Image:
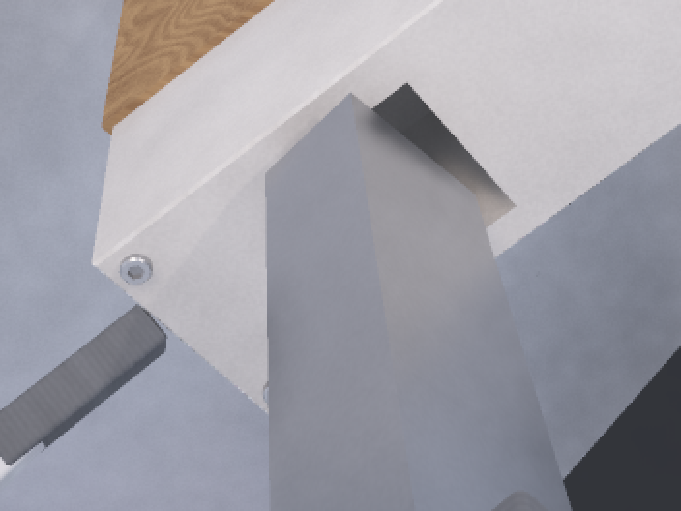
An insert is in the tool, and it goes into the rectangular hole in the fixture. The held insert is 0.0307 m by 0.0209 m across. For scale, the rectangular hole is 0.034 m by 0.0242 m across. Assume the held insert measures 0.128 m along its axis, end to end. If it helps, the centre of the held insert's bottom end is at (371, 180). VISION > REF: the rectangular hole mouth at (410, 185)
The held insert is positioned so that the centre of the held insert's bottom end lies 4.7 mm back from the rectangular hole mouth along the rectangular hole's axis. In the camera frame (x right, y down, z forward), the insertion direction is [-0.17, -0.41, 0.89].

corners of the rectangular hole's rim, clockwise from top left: (298, 164), (407, 82), (516, 206), (413, 281)
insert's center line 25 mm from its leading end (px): (385, 266)
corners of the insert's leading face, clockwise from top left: (275, 168), (350, 97), (464, 191), (391, 256)
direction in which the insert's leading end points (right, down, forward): [-0.13, -0.44, 0.89]
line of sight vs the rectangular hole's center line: 32.2 degrees
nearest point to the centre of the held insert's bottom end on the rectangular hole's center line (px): (414, 199)
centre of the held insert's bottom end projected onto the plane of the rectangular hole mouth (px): (368, 166)
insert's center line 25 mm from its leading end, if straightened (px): (391, 262)

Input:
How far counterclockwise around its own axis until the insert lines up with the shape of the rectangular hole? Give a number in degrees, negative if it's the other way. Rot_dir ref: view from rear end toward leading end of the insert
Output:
-7.7

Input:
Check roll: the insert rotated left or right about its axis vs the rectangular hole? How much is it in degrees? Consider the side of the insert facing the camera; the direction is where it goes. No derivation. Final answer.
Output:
7.7 degrees left

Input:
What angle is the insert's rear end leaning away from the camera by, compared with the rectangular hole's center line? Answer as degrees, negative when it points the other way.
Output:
1.2

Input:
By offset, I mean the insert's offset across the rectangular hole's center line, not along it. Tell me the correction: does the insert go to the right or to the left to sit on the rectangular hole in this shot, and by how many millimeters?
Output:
To the right, 6.4 millimeters

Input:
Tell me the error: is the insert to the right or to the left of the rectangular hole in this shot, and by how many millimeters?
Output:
To the left, 6.4 millimeters

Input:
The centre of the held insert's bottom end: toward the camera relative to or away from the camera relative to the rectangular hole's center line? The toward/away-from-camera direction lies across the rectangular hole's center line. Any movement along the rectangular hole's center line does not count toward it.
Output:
toward

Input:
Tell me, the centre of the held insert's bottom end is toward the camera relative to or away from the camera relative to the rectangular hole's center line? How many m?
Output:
0.0062 m toward

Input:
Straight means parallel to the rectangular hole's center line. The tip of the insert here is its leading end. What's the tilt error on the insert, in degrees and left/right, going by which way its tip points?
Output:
2.5° right

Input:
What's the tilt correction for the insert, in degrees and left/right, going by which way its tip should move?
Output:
2.5° left
